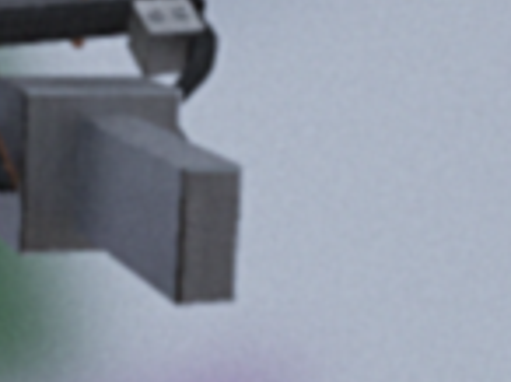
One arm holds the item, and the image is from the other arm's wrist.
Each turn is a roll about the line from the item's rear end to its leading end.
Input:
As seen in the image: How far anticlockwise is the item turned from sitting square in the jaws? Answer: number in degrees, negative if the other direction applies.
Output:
-6

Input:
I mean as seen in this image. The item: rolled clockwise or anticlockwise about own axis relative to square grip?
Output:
Clockwise

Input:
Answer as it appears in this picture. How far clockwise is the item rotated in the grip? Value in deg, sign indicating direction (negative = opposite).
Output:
6
